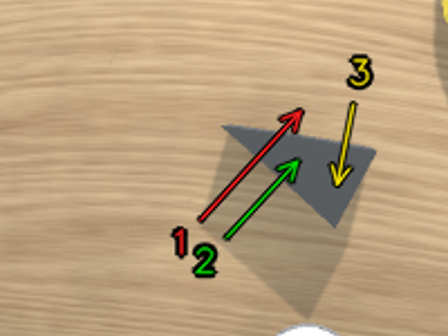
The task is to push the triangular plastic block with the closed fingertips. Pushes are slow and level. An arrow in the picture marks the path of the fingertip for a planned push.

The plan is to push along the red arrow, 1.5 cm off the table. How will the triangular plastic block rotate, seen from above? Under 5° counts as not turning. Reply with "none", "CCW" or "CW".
CW
